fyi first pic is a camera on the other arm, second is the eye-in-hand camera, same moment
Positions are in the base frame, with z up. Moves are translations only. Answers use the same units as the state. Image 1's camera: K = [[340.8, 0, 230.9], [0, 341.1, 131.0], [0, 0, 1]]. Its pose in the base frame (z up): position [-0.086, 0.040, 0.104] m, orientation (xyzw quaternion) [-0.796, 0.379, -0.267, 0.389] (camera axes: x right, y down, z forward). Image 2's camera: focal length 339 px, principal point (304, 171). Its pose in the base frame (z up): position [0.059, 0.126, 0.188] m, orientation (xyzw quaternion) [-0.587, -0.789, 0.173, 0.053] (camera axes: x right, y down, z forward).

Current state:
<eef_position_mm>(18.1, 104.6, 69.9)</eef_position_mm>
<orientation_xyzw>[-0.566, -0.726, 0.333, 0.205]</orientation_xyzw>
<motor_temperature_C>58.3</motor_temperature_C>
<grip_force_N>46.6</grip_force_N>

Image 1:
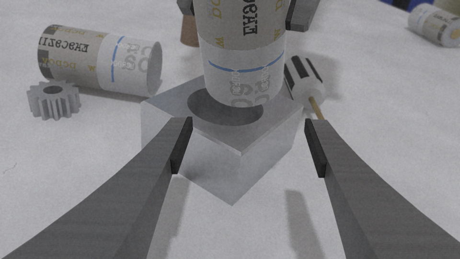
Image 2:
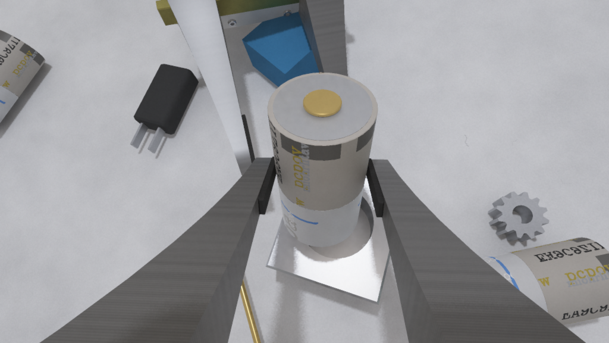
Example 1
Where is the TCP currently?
(18.1, 104.6, 69.9)
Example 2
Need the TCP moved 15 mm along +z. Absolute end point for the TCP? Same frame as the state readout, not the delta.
(18.1, 104.6, 84.9)
